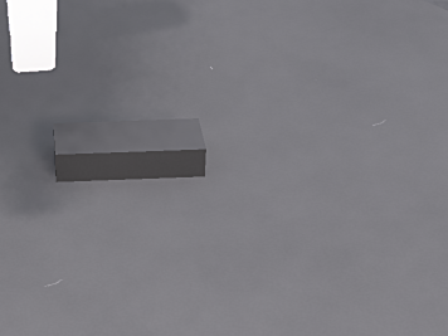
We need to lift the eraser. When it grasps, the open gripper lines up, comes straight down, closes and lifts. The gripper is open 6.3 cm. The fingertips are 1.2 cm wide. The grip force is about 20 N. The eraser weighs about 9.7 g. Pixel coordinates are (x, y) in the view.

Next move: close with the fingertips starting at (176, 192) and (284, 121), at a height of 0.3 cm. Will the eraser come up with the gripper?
No
